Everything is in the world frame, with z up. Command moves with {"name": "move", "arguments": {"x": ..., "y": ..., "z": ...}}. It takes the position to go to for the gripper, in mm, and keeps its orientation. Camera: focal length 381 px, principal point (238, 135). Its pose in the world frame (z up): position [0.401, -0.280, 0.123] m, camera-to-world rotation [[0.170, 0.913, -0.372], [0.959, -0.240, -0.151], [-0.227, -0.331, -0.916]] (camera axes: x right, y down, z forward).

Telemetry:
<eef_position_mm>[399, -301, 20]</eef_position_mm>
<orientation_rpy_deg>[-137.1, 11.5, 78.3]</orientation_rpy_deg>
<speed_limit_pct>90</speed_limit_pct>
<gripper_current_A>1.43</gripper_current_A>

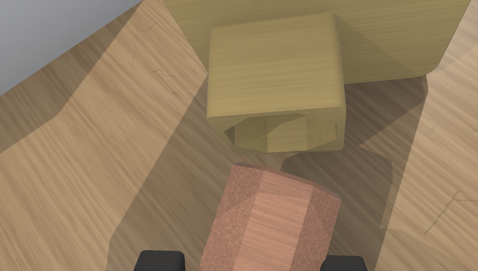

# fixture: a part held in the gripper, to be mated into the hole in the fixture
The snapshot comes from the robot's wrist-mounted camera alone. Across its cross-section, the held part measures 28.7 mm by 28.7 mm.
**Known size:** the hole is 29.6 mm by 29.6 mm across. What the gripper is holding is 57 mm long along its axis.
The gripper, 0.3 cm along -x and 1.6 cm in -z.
{"name": "move", "arguments": {"x": 396, "y": -301, "z": 4}}
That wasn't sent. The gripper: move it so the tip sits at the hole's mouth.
{"name": "move", "arguments": {"x": 387, "y": -299, "z": 23}}
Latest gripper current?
1.43 A
